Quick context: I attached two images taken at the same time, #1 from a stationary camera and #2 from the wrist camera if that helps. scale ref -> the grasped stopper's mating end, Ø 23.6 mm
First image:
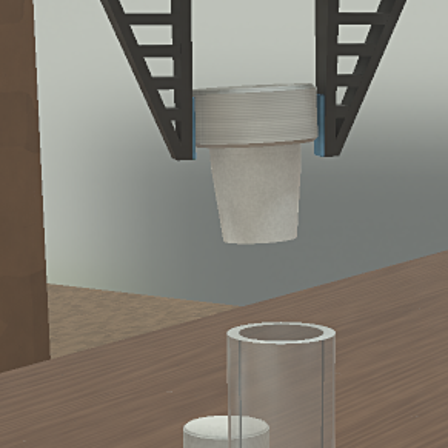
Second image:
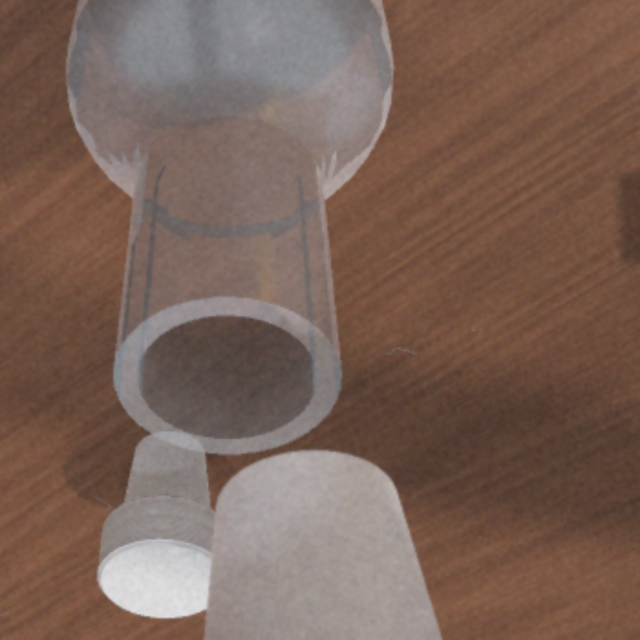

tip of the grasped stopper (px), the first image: [260, 238]
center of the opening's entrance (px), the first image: [281, 332]
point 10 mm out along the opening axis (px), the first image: [281, 296]
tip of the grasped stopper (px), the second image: [306, 507]
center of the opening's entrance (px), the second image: [227, 380]
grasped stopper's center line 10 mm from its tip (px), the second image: [316, 595]
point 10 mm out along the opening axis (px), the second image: [226, 441]
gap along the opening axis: 28 mm
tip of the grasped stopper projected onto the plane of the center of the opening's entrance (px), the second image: [295, 318]
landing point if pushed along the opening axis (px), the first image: [260, 342]
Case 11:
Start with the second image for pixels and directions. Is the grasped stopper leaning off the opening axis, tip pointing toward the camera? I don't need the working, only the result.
yes
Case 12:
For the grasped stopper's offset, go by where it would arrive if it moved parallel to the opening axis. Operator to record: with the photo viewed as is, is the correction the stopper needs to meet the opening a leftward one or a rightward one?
Leftward
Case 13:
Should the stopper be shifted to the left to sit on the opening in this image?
Yes
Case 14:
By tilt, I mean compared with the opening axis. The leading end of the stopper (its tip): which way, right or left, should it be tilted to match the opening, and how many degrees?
Right, 2°
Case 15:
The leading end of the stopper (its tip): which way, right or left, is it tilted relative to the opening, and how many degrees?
Left, 2°
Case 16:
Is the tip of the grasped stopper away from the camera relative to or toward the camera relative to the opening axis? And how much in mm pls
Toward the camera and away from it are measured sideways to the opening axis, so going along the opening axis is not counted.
toward, 11 mm
